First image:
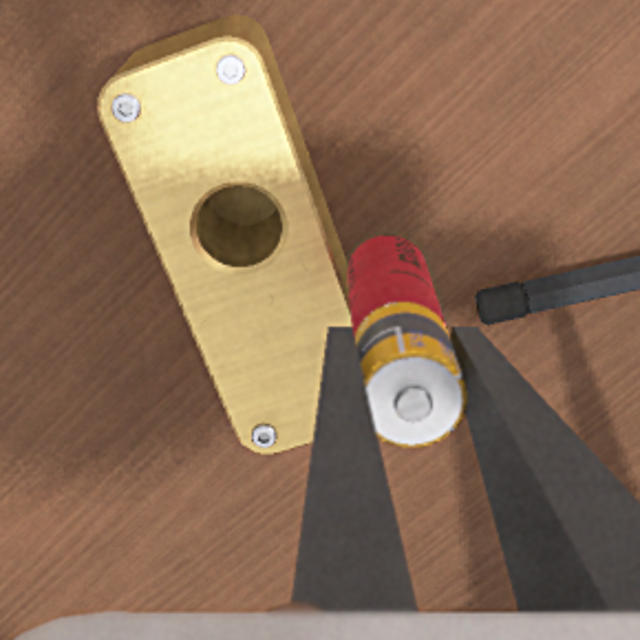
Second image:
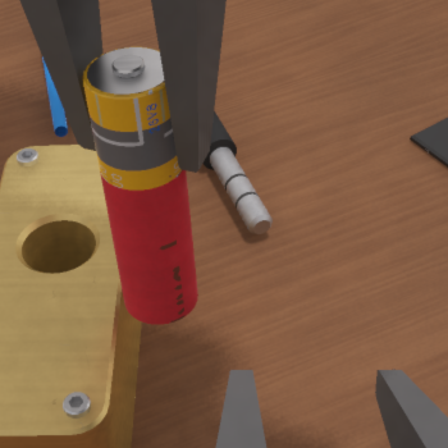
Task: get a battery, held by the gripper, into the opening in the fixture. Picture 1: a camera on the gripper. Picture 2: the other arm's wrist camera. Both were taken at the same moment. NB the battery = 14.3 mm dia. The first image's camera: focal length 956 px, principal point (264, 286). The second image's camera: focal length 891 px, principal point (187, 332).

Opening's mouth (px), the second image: (57, 242)
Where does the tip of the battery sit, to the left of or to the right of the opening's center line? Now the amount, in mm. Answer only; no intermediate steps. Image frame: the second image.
18 mm right
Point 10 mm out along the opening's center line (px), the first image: (236, 248)
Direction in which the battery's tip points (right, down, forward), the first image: [0.05, -0.36, 0.93]
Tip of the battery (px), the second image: (161, 298)
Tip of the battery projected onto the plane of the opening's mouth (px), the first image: (386, 271)
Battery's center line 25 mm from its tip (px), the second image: (147, 198)
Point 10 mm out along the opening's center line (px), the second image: (49, 206)
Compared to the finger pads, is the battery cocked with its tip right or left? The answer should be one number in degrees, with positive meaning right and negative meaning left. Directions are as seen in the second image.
2
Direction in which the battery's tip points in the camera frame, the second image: [0.08, 0.67, 0.74]
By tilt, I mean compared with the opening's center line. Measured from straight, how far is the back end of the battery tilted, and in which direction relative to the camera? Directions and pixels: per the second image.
2°, away from the camera
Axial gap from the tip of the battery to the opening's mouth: 0 mm
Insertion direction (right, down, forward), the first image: [0.02, -0.39, 0.92]
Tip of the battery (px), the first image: (386, 271)
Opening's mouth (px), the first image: (238, 229)
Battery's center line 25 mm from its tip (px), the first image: (397, 326)
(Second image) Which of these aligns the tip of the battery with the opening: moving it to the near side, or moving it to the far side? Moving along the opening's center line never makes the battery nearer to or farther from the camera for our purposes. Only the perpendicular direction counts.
Far side
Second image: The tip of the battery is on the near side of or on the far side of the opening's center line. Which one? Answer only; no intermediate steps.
Near side
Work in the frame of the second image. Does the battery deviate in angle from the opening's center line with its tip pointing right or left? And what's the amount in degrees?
0 degrees
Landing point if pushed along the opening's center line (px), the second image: (161, 300)
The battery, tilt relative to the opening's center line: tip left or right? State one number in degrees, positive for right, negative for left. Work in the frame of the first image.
1
